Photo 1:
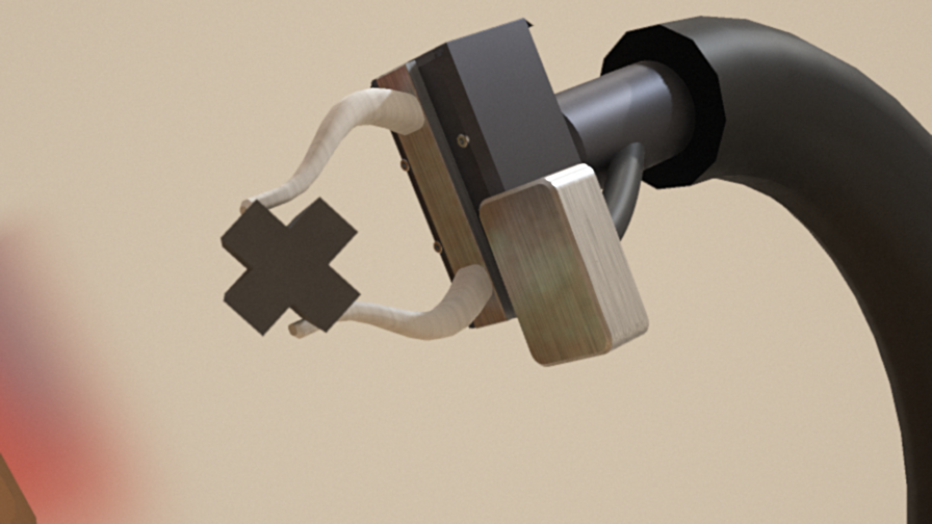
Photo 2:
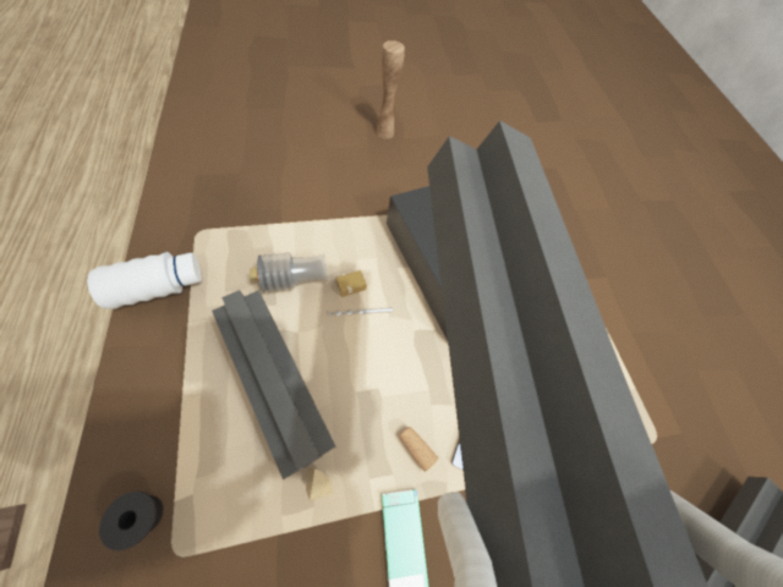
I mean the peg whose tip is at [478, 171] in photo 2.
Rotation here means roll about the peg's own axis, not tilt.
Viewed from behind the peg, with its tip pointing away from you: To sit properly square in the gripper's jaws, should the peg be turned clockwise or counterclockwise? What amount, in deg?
25° counterclockwise
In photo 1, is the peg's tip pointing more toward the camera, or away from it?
Toward
